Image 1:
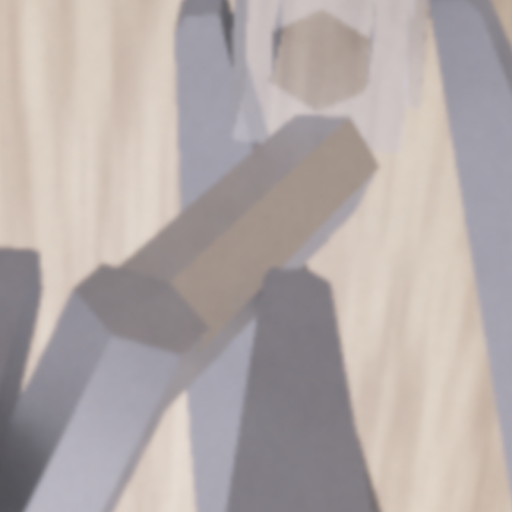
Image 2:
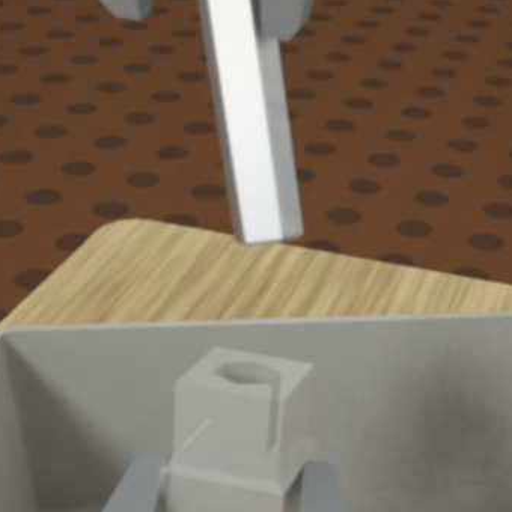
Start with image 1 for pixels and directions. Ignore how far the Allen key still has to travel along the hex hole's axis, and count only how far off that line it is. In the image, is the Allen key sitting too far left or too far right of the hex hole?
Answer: Right
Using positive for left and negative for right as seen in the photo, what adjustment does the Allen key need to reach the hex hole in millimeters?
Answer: +2.3 mm
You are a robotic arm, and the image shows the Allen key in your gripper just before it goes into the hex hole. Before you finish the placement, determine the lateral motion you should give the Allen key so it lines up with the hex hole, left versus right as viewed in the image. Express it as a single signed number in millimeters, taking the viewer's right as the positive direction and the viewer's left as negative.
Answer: -2.3 mm
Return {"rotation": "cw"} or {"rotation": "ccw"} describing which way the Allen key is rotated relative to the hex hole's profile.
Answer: {"rotation": "cw"}
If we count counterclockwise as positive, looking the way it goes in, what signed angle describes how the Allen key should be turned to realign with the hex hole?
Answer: 22.6°
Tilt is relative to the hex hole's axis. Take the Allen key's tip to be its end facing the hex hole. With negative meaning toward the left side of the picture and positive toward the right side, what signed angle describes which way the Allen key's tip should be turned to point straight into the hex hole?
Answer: -15.1°
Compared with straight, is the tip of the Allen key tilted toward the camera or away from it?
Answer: The tip is tilted 4.4° away from the camera.
